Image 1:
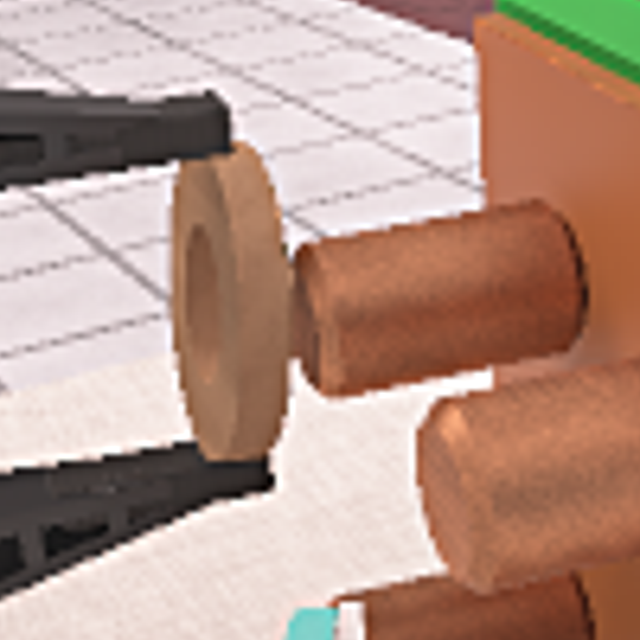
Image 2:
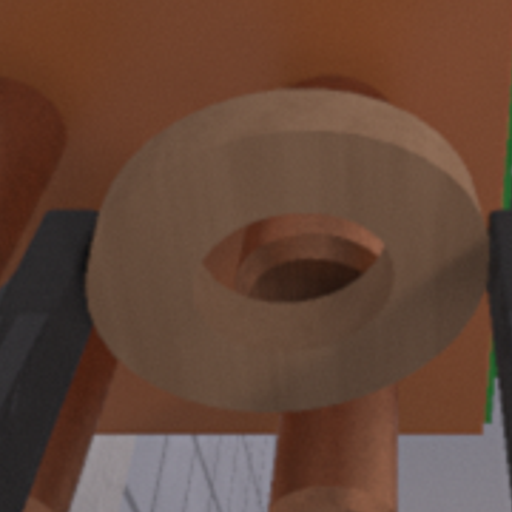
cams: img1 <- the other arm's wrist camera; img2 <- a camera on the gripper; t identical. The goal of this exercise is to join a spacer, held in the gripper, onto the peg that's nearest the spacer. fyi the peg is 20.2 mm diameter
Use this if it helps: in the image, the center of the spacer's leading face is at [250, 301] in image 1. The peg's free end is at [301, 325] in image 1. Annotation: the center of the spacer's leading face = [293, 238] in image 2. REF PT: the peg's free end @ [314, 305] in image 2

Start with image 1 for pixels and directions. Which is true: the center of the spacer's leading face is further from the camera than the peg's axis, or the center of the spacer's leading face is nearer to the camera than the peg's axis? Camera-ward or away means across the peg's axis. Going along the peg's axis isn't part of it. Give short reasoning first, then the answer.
Image 1: leading end at [250, 301], peg at [301, 325]
Image 2: leading end at [293, 238], peg at [314, 305]
Let g be the gap along the axis, d the offset away from image 1's camera, and s the offset downward in image 1
s ≈ -4.1 mm
In image 1 it looks 6.0 mm out along the axis: 0.98 g + 0.22 d = 6.0
In image 2 it looks -6.6 mm out along the axis: 0.78 g - 0.55 d + 0.3 s = -6.6
Solving: g = 3.0 mm, d = 14.0 mm
Answer: further
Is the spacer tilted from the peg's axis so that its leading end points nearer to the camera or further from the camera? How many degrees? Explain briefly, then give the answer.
If it were straight, the spacer would be seen about 79° from end-on
It's seen about 76° from end-on
Its rear end leans 79 - 76 = 3° nearer to the camera, so its leading end points further from the camera
Answer: further, 3 degrees
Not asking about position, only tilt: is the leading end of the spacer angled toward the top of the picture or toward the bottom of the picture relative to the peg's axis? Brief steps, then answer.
Leading end at [250, 301]
10 mm back along its center line: [176, 305]
If it were straight, that would be at [176, 315]
The difference has a component of 10.0 px toward the top of the picture
At about 7.77 px/mm, that's 10.0 / 7.77 = 1.3 mm
Its rear end leans asin(1.3 / 10) = 7° that way, so its leading end points toward the bottom of the picture
Answer: down
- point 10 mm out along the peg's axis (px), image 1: [224, 340]
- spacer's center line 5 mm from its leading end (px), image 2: [295, 274]
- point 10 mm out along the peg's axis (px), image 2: [307, 380]
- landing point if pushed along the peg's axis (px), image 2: [296, 218]
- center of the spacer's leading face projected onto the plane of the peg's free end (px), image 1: [272, 297]
